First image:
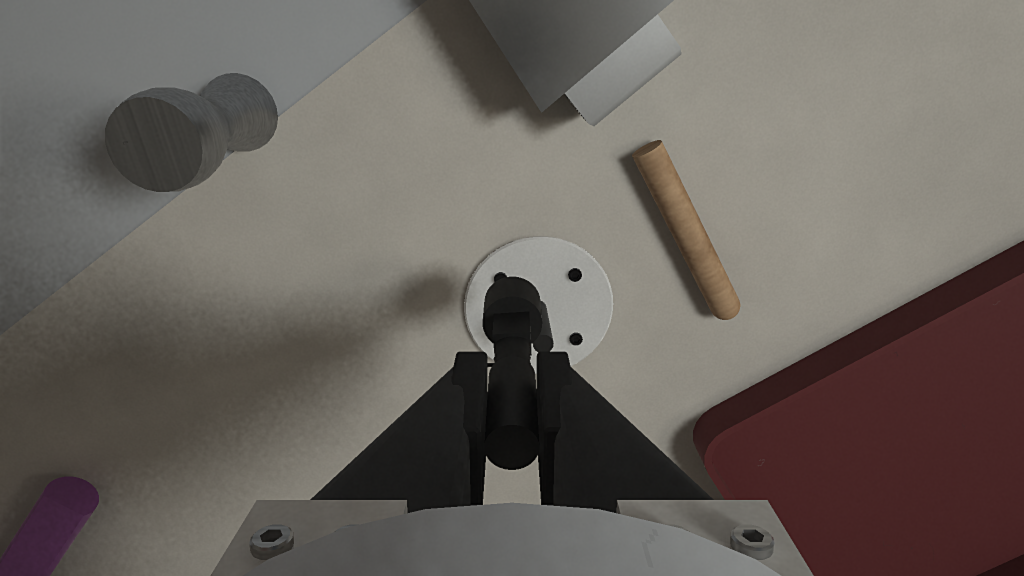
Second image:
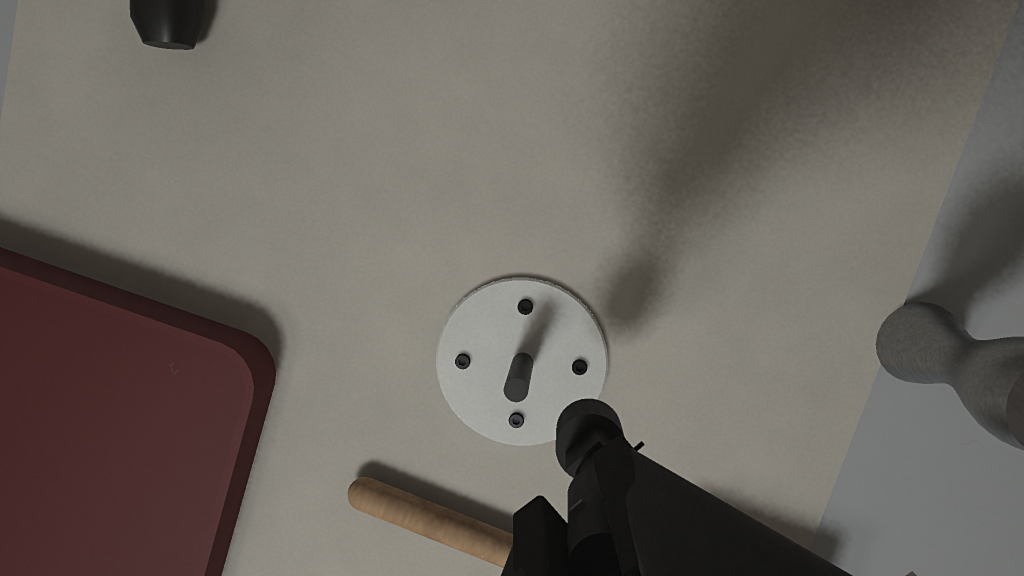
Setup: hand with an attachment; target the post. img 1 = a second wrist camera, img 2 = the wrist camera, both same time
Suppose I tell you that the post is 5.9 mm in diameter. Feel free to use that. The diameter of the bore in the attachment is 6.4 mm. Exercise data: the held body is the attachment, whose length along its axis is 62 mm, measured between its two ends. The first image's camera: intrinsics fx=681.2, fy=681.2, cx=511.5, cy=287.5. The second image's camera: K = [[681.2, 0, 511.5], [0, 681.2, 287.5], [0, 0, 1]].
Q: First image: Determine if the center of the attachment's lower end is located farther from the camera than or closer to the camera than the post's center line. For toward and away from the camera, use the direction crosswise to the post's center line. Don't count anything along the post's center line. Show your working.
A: The first image: leading end at [512, 301], post at [543, 344]
The second image: leading end at [588, 430], post at [515, 390]
Let g be the gap along the axis, d the offset away from the first image's camera, and s the offset to the right in the first image
s ≈ -6.9 mm
In the first image it looks -12.4 mm out along the axis: 0.45 g + 0.89 d + 0.04 s = -12.4
In the second image it looks 4.6 mm out along the axis: 0.3 g - 0.48 d + 0.82 s = 4.6
Solving: g = 6.9 mm, d = -17.1 mm
Final answer: closer

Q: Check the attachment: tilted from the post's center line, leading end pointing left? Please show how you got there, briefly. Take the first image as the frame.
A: Leading end at [512, 301]
50 mm back along its center line: [512, 408]
If it were straight, that would be at [520, 400]
The difference has a component of 9.9 px left
At about 5.06 px/mm, that's 9.9 / 5.06 = 2.0 mm
Its tail end leans asin(2.0 / 50) = 2° that way, so its leading end points right
Final answer: no

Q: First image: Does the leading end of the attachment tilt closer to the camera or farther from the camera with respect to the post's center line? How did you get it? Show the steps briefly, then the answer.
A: If it were straight, the attachment would be seen about 23° from end-on
It's seen about 25° from end-on
Its tail end leans 25 - 23 = 2° farther from the camera, so its leading end points closer to the camera
Final answer: closer

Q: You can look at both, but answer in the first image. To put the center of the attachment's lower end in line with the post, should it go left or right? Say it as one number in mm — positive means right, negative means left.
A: 6.9

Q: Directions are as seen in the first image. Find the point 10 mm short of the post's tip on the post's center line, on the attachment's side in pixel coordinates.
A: [546, 360]

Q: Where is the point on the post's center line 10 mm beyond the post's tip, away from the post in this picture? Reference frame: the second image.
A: [512, 403]

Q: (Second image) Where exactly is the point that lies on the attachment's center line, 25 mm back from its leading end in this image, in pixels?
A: [593, 469]

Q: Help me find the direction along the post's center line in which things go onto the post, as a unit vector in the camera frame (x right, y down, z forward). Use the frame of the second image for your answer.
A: [0.08, -0.15, 0.99]

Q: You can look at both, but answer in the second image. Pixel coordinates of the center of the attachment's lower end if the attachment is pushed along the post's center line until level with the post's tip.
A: [587, 419]

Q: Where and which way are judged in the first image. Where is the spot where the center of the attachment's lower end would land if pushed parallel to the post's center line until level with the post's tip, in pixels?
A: [511, 291]

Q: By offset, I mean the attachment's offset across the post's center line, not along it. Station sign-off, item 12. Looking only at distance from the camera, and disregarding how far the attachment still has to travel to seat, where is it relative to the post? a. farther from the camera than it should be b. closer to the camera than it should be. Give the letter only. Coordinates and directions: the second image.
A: a

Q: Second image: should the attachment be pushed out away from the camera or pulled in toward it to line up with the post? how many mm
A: pulled in toward the camera, 5.8 mm
